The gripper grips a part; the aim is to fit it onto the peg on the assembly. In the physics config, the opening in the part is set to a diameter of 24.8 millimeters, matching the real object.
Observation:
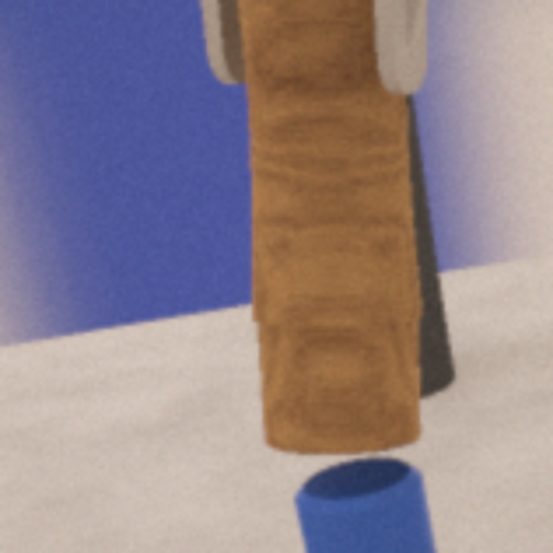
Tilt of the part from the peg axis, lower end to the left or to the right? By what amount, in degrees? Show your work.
Lower end at (343, 438)
50 mm back along its center line: (330, 165)
If it were straight, that would be at (288, 171)
The difference has a component of 42.9 px to the right
At about 5.73 px/mm, that's 42.9 / 5.73 = 7.5 mm
Its upper end leans asin(7.5 / 50) = 9° that way, so its lower end points to the left
Answer: left, 9°
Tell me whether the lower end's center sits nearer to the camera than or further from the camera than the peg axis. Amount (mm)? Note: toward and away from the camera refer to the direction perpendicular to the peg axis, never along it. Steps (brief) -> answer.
Lower end at (343, 438), peg at (356, 477)
Gap along the axis ≈ 5.6 mm
Pushed straight on, it lands at (348, 466)
Its miss has a component of 12.6 px further from the camera
Scale that way ≈ 1.84 px/mm
Offset = 12.6 / 1.84 = 6.8 mm
Answer: further, 6.8 mm
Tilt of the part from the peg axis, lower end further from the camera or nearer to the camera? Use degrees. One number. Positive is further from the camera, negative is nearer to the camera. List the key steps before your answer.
If it were straight, the part would be seen about 71° from end-on
It's seen about 78° from end-on
Its upper end leans 78 - 71 = 7° further from the camera, so its lower end points nearer to the camera
Answer: -7
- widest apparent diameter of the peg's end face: 110 px
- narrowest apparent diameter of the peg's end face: 38 px
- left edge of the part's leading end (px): (264, 442)
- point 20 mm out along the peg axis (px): (336, 375)
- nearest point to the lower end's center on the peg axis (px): (351, 449)
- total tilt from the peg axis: 11°
